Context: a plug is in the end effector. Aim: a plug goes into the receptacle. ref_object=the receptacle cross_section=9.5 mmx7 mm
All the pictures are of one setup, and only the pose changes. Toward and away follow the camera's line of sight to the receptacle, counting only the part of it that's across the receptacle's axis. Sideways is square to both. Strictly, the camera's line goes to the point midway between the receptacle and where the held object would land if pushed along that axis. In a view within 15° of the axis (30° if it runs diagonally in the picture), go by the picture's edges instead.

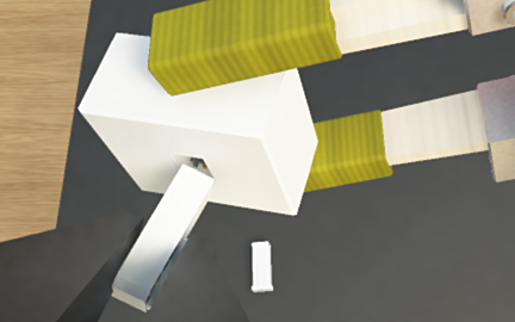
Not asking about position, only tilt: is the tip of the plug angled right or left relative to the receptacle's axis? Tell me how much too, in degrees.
8° right
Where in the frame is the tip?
(197, 179)
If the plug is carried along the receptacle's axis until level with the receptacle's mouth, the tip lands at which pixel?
(200, 172)
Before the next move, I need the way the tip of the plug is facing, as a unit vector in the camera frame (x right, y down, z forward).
[0.38, -0.83, 0.41]
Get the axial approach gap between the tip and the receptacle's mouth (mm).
1.7

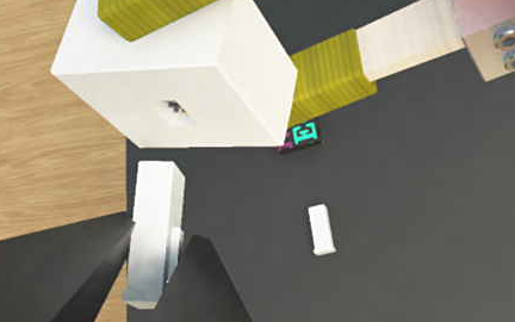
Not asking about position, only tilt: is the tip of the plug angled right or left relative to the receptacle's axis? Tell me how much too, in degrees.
10° left
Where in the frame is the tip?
(162, 168)
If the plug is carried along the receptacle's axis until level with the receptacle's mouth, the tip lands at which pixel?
(178, 113)
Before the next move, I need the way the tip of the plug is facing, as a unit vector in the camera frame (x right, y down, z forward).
[0.01, -0.96, 0.28]
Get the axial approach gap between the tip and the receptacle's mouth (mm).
12.4

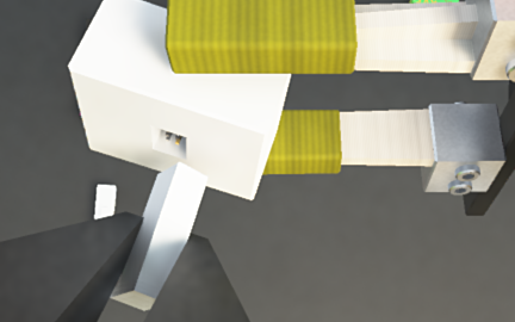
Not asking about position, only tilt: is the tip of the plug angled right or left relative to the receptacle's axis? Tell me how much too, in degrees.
3° left
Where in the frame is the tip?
(183, 174)
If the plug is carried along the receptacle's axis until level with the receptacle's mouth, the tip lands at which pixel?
(190, 157)
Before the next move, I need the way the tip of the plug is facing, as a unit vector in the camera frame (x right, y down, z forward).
[0.19, -0.88, 0.44]
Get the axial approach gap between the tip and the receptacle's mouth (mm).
4.1

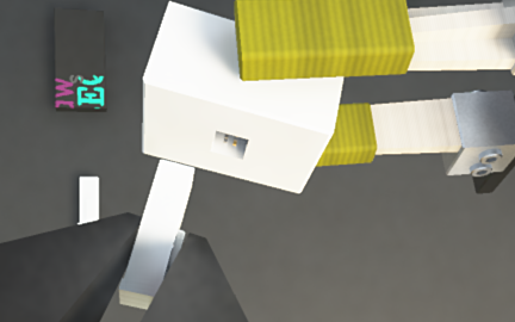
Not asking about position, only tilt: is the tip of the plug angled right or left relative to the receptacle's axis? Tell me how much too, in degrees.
0°
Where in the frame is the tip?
(176, 172)
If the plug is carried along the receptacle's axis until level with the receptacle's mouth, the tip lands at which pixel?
(188, 133)
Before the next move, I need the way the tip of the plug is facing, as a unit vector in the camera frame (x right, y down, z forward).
[0.14, -0.89, 0.43]
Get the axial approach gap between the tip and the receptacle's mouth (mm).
9.1

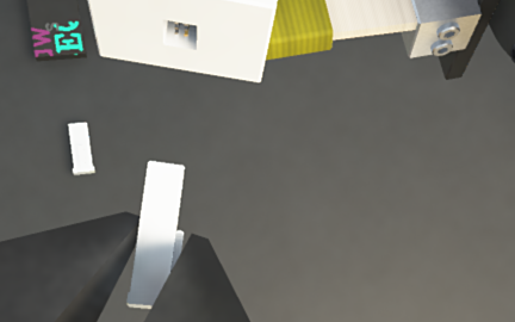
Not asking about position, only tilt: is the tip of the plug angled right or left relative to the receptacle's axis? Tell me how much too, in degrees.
2° left
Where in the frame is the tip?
(166, 168)
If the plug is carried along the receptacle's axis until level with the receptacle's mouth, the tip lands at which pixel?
(188, 35)
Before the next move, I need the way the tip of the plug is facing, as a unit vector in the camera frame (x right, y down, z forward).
[0.07, -0.97, 0.23]
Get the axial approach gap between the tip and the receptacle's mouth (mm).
30.6

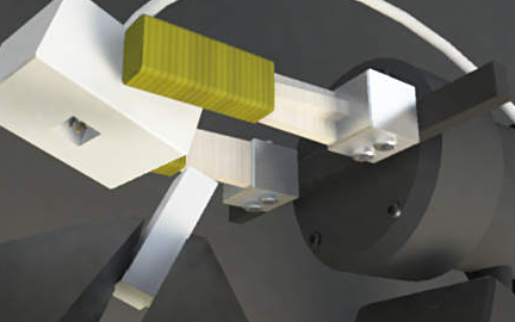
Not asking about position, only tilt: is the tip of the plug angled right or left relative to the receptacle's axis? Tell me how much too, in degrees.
10° right
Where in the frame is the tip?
(196, 180)
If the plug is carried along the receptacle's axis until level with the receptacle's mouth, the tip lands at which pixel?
(209, 137)
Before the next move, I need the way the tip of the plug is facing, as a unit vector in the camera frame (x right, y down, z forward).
[0.32, -0.79, 0.52]
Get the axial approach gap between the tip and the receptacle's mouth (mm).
10.9

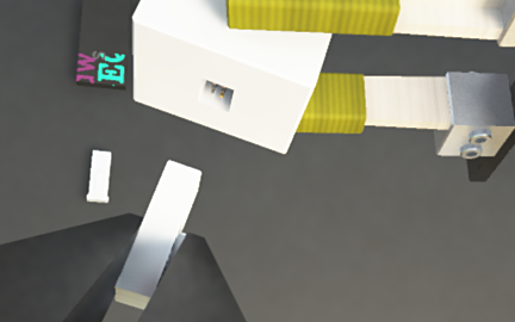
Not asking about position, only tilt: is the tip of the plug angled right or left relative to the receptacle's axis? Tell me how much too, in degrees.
0°
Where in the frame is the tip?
(183, 174)
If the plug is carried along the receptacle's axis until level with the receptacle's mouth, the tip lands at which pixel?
(215, 95)
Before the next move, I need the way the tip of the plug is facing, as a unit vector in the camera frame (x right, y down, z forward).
[0.23, -0.87, 0.44]
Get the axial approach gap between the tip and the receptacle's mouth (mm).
19.6
